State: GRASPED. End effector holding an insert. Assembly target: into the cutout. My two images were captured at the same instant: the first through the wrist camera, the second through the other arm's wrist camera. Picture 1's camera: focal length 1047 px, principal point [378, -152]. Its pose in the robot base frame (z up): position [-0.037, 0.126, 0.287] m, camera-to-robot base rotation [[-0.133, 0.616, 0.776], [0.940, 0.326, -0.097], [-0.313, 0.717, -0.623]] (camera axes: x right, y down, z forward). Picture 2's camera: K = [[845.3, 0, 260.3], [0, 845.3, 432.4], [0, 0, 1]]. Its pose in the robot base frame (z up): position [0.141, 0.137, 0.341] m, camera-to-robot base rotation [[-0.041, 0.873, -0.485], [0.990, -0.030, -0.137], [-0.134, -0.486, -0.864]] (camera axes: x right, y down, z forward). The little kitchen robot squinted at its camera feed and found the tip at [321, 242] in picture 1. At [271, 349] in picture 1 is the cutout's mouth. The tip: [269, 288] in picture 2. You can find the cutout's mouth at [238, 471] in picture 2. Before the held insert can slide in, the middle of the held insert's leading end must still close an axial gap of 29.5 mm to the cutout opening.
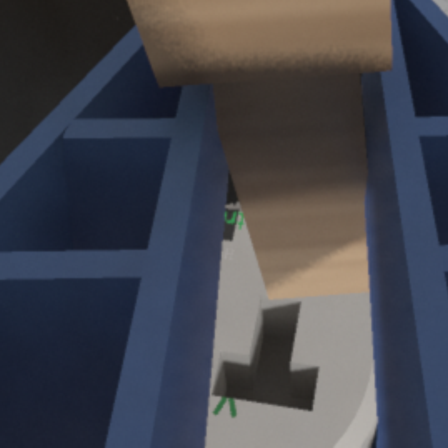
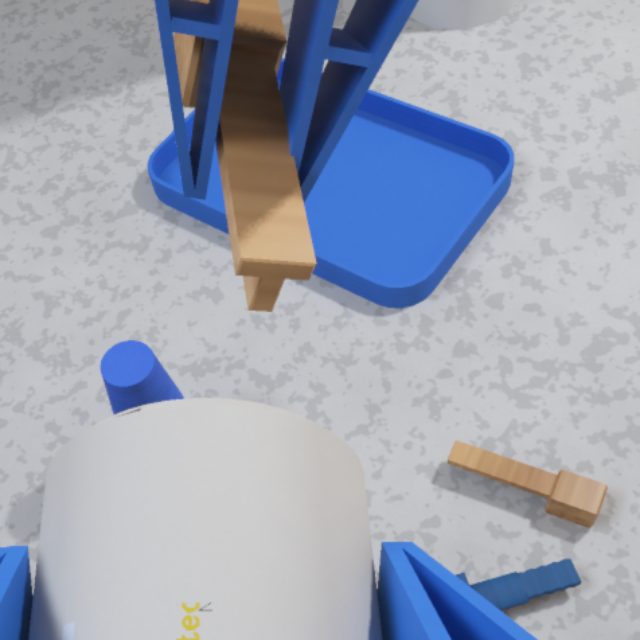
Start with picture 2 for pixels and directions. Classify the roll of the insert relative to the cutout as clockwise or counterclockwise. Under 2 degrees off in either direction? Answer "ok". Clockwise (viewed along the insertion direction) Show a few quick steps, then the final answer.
Across its tip, its midline runs from [232, 285] to [305, 290]
Matched to the cutout, that would run from [231, 290] to [307, 285]
So it's rolled about 11° counterclockwise
=> Counterclockwise
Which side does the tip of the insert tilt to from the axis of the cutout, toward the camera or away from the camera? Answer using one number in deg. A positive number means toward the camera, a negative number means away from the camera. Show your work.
Tip at [269, 288]
30 mm back along its center line: [243, 138]
If it were straight, that would be at [261, 138]
The difference has a component of 1.7 px toward the camera
At about 5.3 px/mm, that's 1.7 / 5.3 = 0.3 mm
Its rear end leans asin(0.3 / 30) = 1° that way, so its tip points away from the camera
=> -1
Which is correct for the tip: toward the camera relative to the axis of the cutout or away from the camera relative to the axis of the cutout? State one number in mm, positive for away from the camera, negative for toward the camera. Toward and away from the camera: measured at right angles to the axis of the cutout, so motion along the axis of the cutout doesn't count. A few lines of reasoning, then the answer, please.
Picture 2: tip at [269, 288], cutout at [238, 471]
Picture 1: tip at [321, 242], cutout at [271, 349]
Let g be the gap along the axis, d the offset away from picture 2's camera, and s the offset to the right in picture 2
s ≈ 4.7 mm
In picture 2 it looks 24.7 mm out along the axis: 0.88 g - 0.48 d + 0.01 s = 24.7
In picture 1 it looks 9.1 mm out along the axis: 0.27 g + 0.92 d - 0.29 s = 9.1
Solving: g = 29.5 mm, d = 2.7 mm
=> 2.7
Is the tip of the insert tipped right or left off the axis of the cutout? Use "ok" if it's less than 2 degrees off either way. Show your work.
Tip at [269, 288]
30 mm back along its center line: [243, 138]
If it were straight, that would be at [261, 138]
The difference has a component of 17.9 px left
At about 6.51 px/mm, that's 17.9 / 6.51 = 2.7 mm
Its rear end leans asin(2.7 / 30) = 5° that way, so its tip points right
=> Right
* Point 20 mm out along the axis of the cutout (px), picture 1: [269, 291]
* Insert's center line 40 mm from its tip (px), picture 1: [283, 23]
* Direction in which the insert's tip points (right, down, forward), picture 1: [0.03, 0.67, 0.75]
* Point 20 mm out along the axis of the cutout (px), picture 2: [235, 333]
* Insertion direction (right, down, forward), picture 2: [0.04, 0.86, -0.52]
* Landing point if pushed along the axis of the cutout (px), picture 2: [280, 480]
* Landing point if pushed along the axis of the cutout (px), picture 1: [315, 335]
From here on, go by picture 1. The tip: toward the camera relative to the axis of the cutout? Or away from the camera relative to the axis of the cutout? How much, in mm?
Away, 1.5 mm
